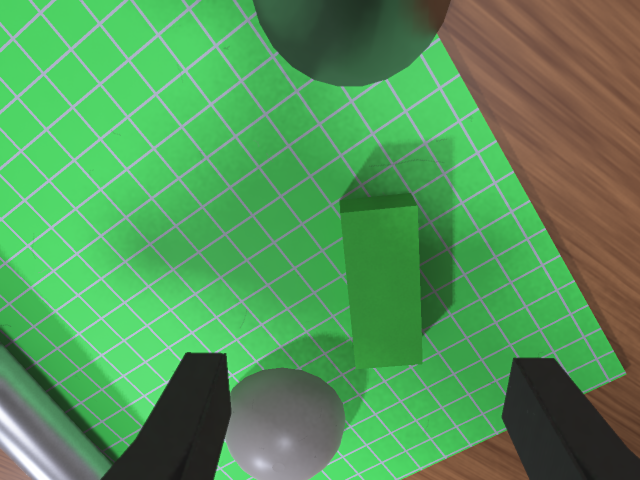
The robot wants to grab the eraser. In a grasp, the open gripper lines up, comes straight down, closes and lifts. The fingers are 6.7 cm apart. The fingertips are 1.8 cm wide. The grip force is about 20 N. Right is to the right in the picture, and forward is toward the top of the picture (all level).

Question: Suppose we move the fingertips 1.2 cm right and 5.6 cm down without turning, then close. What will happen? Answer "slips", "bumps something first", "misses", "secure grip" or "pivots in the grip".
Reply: secure grip
